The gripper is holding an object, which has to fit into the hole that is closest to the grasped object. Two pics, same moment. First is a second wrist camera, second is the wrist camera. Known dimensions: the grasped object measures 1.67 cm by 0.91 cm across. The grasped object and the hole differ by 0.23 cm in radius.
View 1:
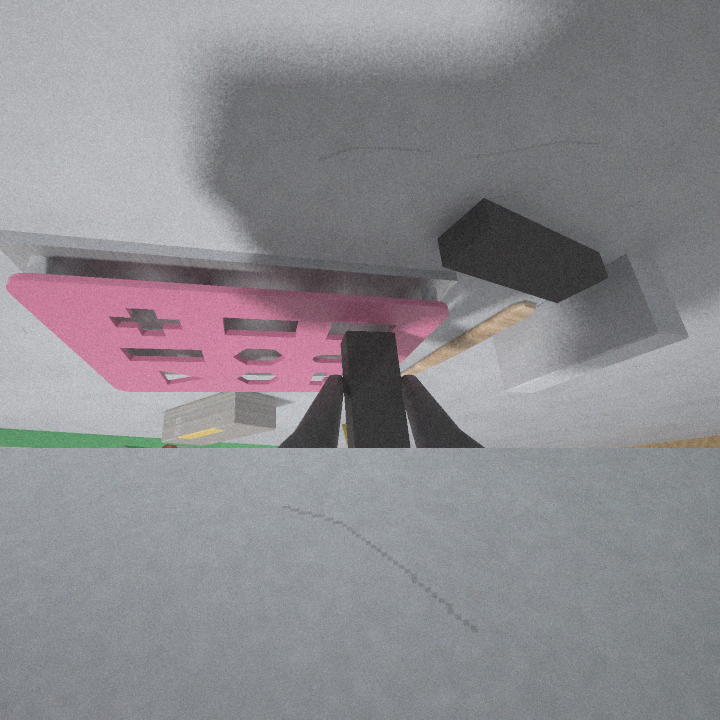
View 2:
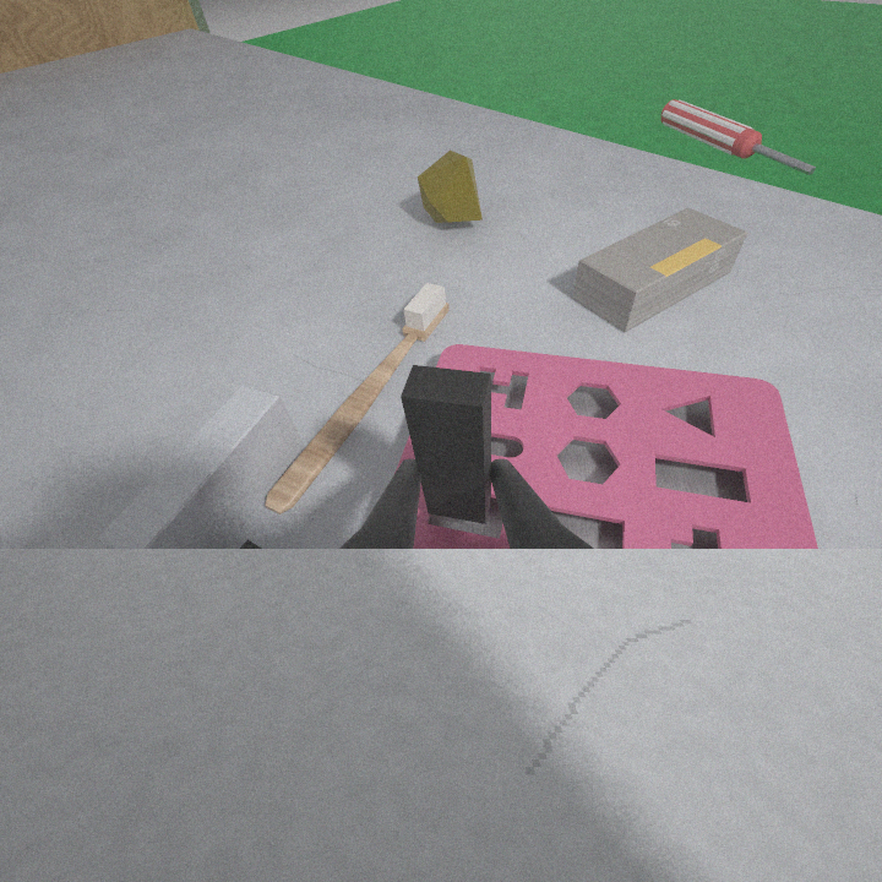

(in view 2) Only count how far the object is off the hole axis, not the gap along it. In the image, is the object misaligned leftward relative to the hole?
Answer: Yes
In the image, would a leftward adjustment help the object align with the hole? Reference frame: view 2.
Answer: No
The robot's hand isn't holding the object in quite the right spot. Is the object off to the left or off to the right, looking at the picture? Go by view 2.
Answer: It's off to the left.
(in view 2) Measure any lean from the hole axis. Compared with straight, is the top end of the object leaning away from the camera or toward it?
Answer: Toward
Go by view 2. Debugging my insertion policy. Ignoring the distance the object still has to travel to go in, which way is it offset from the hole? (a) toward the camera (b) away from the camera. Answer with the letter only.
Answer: b
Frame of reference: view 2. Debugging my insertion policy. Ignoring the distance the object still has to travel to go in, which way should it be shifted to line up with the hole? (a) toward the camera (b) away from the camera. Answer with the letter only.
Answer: a
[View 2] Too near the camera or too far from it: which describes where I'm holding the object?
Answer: Too far from it.
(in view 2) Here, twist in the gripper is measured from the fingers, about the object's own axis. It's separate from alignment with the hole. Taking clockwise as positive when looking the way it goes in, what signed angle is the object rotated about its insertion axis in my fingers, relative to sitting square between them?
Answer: 14°
